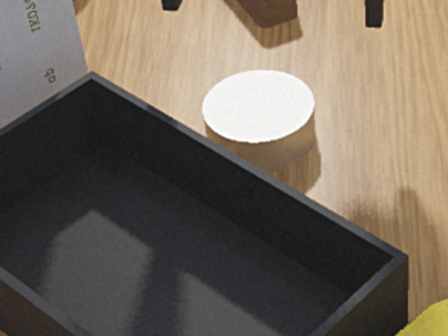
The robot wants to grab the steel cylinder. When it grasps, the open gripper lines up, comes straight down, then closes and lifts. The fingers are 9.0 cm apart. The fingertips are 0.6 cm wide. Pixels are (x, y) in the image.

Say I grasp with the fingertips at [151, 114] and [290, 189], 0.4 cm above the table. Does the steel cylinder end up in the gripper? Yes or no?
No
